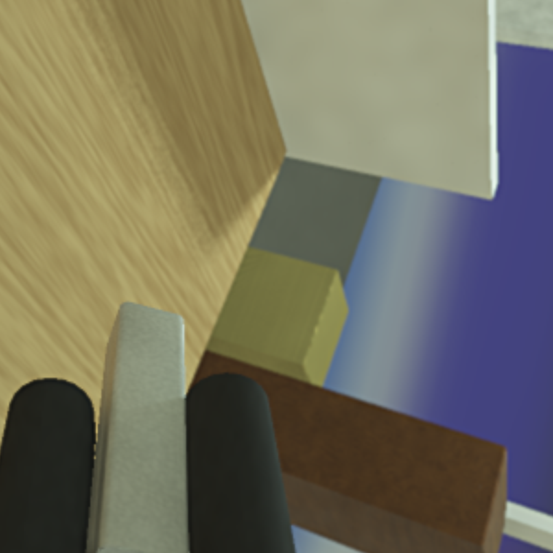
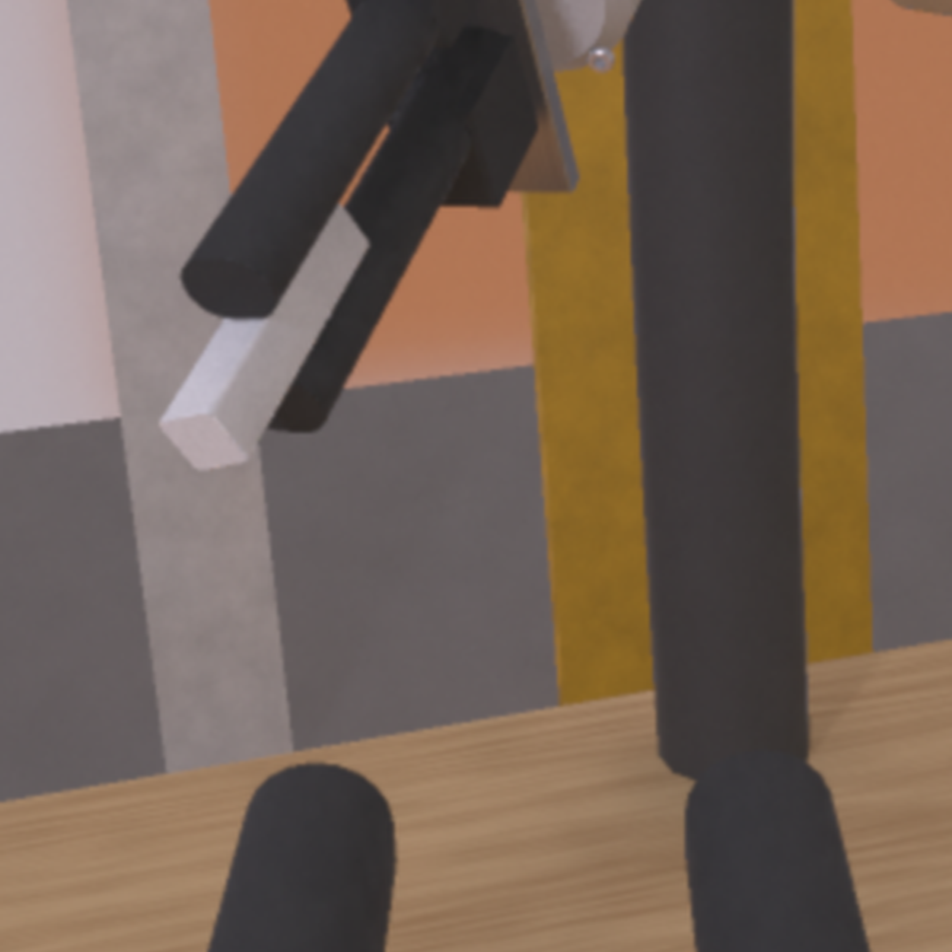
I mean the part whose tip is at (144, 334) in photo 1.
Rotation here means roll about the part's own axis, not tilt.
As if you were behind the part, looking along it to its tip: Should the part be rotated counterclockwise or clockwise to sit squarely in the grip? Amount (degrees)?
counterclockwise, 18 deg
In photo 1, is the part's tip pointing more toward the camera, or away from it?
away
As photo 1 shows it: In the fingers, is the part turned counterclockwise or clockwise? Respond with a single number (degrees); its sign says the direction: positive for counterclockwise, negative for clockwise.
-18
